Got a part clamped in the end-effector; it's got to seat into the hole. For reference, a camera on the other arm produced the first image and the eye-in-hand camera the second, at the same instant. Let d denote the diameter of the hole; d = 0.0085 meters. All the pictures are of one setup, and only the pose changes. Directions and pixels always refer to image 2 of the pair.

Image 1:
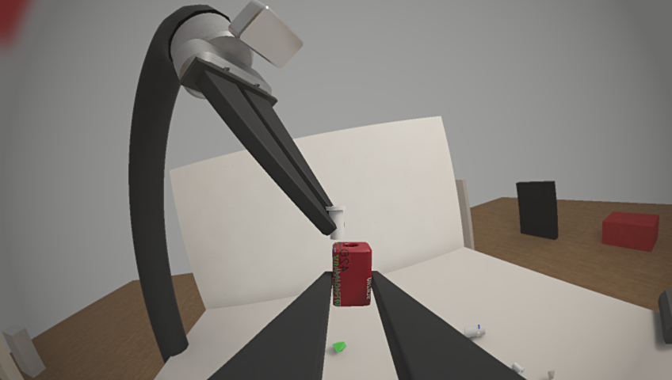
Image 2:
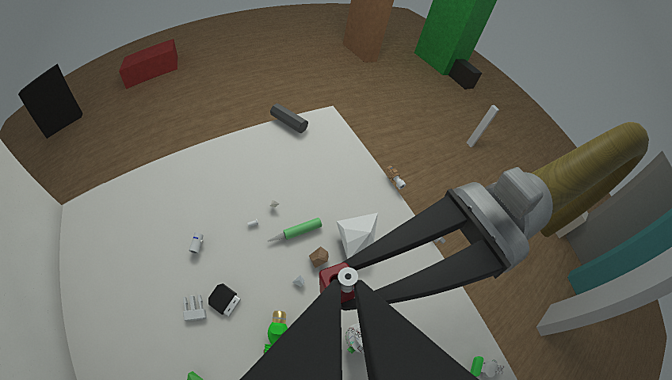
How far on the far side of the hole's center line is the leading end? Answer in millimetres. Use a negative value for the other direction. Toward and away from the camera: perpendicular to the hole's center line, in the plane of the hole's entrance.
-4.5
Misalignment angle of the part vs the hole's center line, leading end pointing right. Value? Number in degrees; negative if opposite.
2
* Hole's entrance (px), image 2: (337, 280)

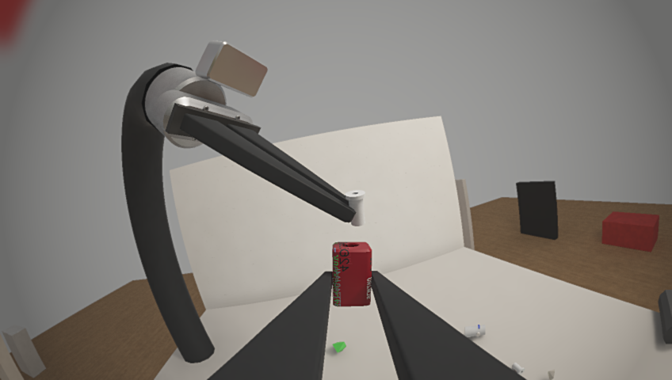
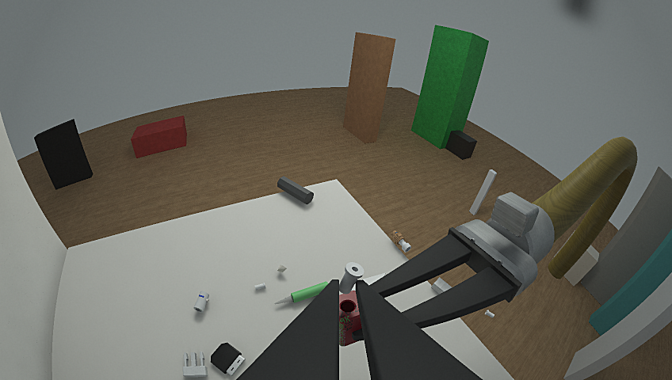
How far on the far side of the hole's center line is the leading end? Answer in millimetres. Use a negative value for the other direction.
3.5
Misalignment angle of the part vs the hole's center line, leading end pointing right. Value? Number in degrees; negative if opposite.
-18
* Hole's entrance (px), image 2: (347, 305)

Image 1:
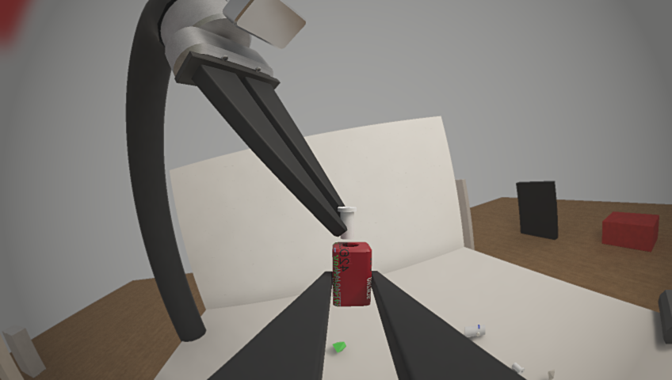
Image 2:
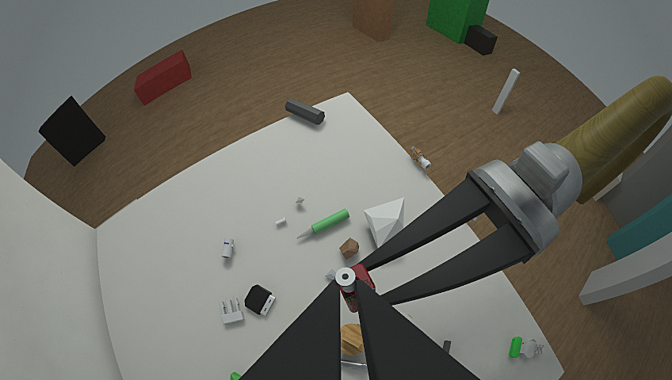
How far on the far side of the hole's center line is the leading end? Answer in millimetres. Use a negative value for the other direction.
-2.1
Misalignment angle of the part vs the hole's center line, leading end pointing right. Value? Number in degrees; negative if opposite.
0
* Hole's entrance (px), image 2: (352, 283)

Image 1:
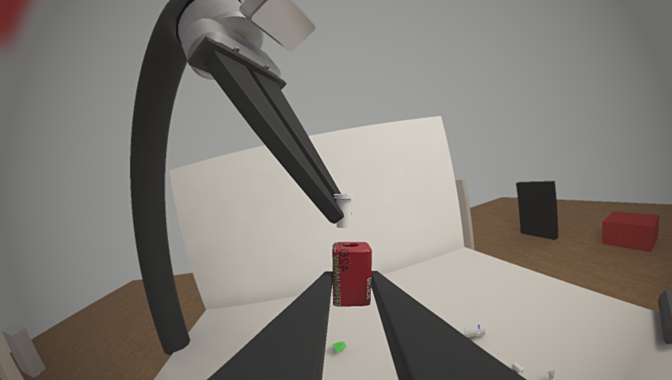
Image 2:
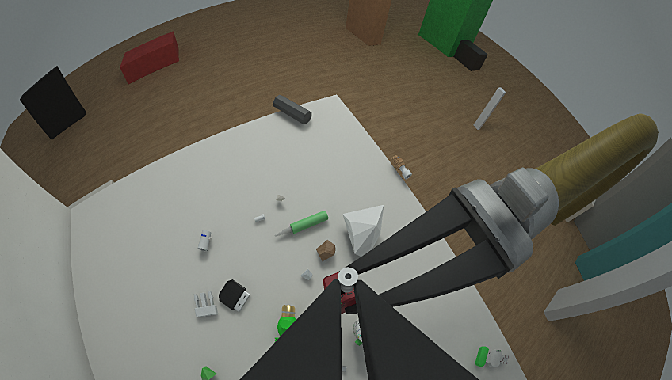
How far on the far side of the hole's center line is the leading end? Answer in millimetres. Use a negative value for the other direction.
-2.2
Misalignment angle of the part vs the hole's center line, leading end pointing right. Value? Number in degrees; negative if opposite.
0
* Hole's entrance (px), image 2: (340, 287)
